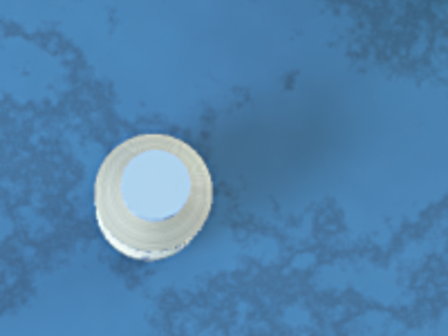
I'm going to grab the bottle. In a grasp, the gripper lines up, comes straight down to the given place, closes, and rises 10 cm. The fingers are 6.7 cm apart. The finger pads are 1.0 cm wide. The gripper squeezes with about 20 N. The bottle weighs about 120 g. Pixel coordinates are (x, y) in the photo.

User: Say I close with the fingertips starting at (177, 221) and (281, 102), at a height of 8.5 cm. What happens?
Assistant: A finger hits the bottle on the way in.
